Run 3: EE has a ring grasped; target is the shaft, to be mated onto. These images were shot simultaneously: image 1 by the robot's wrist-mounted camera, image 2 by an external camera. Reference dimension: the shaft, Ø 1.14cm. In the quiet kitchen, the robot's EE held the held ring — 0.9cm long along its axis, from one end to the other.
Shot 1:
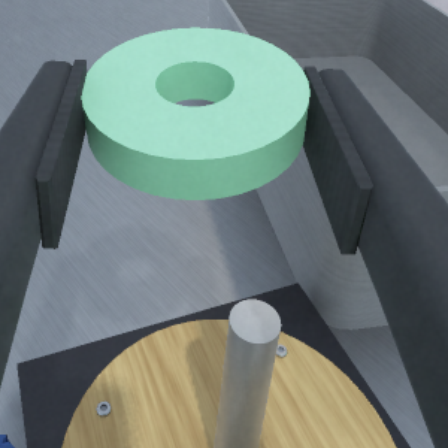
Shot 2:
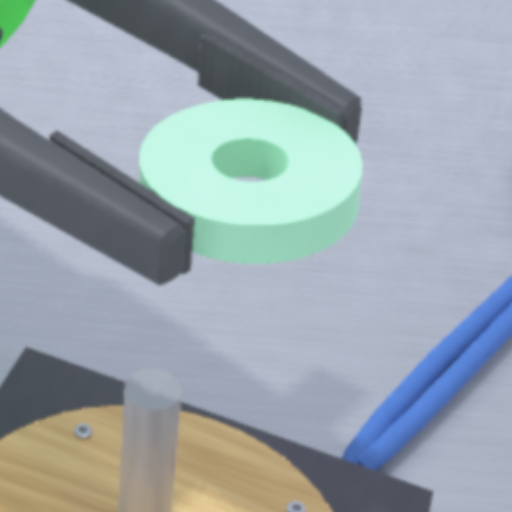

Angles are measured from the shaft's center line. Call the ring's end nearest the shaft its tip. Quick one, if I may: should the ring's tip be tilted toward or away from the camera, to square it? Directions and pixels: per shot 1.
Toward
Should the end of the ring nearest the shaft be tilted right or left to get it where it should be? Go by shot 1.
left
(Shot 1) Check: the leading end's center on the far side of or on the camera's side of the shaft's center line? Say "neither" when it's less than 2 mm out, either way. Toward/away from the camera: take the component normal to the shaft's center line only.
Far side
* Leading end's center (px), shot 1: (195, 121)
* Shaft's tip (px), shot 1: (255, 320)
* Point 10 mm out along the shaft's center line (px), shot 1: (260, 288)
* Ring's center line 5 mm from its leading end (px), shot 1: (194, 100)
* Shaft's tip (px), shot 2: (152, 389)
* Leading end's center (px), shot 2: (248, 198)
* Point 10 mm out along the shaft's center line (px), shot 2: (155, 354)
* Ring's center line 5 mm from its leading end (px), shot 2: (249, 177)
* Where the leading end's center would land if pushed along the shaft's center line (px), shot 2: (231, 369)
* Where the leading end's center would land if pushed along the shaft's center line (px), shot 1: (184, 292)
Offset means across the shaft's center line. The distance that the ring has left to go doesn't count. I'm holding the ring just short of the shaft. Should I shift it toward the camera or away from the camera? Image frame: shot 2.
I should shift it toward the camera.
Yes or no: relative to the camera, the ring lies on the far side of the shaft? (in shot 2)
Yes
